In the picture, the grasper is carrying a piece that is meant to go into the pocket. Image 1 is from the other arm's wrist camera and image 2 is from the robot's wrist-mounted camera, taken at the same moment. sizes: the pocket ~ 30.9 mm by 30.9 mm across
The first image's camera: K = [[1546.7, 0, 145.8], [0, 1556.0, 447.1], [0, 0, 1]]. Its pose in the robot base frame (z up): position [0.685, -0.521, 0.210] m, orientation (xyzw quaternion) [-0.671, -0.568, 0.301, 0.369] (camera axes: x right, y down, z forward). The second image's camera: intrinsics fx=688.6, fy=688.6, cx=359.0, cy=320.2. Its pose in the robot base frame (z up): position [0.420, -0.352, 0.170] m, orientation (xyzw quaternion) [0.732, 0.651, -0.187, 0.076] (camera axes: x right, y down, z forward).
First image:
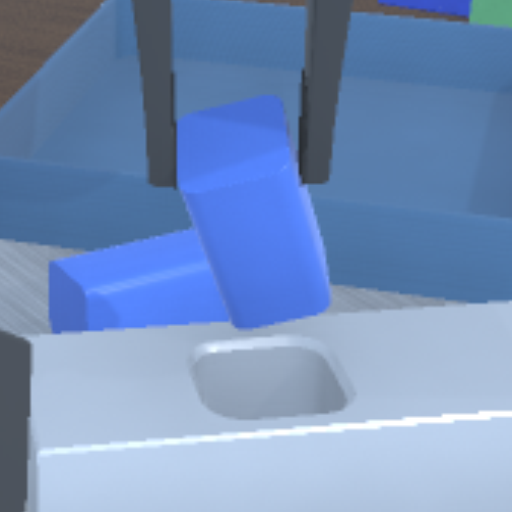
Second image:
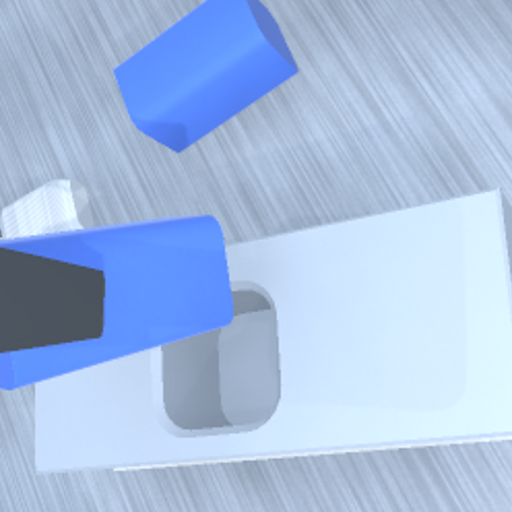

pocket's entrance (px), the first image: [269, 375]
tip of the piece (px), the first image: [277, 283]
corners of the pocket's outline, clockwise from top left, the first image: [187, 346], [318, 336], [356, 406], [216, 418]
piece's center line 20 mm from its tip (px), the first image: [257, 224]
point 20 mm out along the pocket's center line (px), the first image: [274, 295]
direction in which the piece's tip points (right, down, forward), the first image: [0.28, 0.55, 0.78]
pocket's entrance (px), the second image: [212, 359]
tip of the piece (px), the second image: [193, 271]
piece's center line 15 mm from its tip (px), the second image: [131, 284]
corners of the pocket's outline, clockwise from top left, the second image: [155, 303], [267, 282], [276, 421], [159, 432]
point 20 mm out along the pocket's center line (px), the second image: [156, 351]
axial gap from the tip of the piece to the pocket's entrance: 14 mm
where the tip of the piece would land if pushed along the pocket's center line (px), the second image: [228, 282]
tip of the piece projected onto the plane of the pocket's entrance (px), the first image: [273, 336]

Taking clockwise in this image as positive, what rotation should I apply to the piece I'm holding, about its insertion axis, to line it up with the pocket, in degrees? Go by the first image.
-11°

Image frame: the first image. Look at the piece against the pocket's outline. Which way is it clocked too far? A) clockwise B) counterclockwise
A

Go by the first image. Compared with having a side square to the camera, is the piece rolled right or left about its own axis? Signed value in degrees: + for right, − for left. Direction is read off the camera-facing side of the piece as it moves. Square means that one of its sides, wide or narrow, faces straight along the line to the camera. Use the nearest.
-9

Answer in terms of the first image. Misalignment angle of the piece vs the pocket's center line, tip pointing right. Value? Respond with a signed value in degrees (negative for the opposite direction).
15

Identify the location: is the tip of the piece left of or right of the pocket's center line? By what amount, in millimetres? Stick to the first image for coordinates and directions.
0 mm

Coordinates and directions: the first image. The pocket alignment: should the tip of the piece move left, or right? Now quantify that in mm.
0 mm

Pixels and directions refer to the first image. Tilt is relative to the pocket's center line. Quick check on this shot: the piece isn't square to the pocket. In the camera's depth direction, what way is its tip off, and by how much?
Away from the camera, 23°

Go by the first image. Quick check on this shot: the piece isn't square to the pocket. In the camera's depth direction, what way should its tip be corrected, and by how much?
Toward the camera, 23°

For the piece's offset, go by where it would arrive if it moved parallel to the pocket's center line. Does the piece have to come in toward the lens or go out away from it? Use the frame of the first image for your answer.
in

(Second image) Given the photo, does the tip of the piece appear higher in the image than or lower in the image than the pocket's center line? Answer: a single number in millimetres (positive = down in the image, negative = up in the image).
-18
